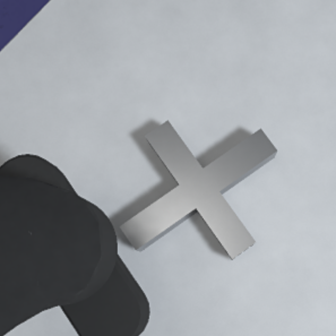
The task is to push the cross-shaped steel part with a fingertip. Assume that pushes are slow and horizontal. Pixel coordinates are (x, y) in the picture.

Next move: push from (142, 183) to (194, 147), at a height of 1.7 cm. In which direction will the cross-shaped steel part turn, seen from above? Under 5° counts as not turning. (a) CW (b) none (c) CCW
a
